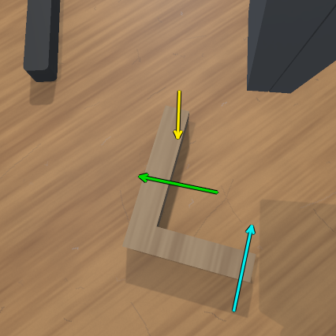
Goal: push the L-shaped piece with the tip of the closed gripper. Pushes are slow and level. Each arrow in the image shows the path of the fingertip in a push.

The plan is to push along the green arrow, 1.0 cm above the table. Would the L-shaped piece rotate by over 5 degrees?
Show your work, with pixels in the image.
The push goes from (216, 192) to (140, 176).
In the image, it goes mostly left.
The center of mass is at (174, 206).
The push's line passes above the center of mass.
Pushing left, above the center of mass, turns it counterclockwise.
Answer: Yes.
